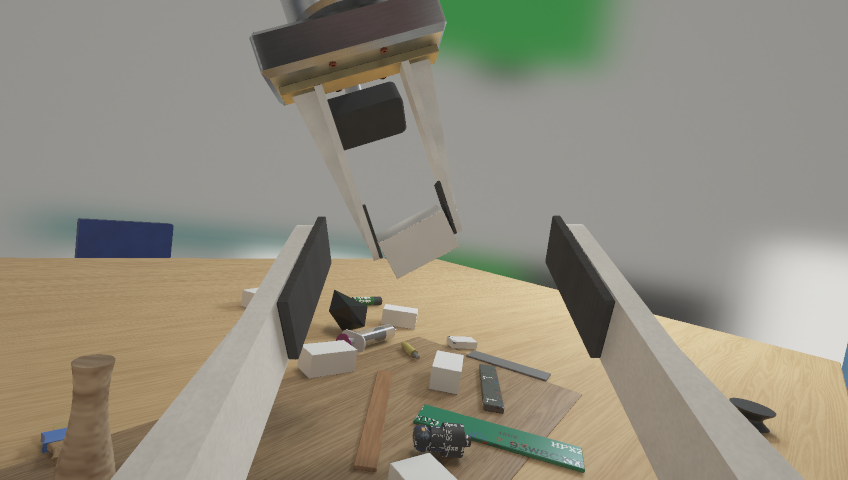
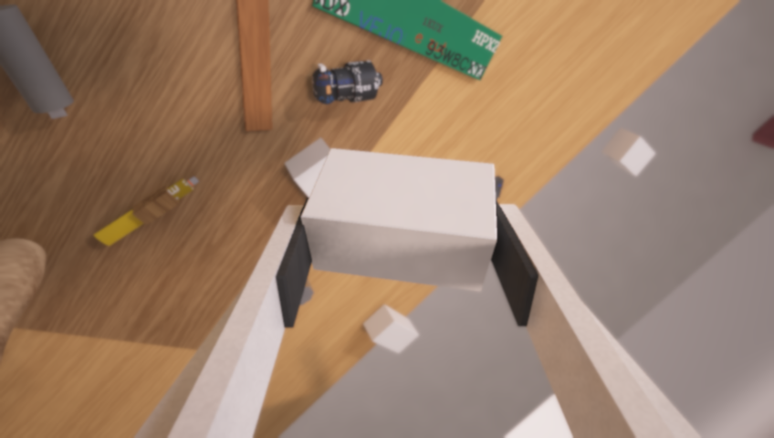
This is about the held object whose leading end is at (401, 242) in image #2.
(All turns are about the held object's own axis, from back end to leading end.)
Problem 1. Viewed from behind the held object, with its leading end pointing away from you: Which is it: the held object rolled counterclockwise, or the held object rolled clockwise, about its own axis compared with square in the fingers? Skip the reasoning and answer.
clockwise

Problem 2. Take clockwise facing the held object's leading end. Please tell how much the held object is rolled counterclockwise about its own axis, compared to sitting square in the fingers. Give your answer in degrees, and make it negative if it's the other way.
10

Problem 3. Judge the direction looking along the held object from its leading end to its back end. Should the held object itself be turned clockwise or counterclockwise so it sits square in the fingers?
clockwise

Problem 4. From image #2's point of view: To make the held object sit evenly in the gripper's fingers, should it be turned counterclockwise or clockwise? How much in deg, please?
counterclockwise, 10 degrees
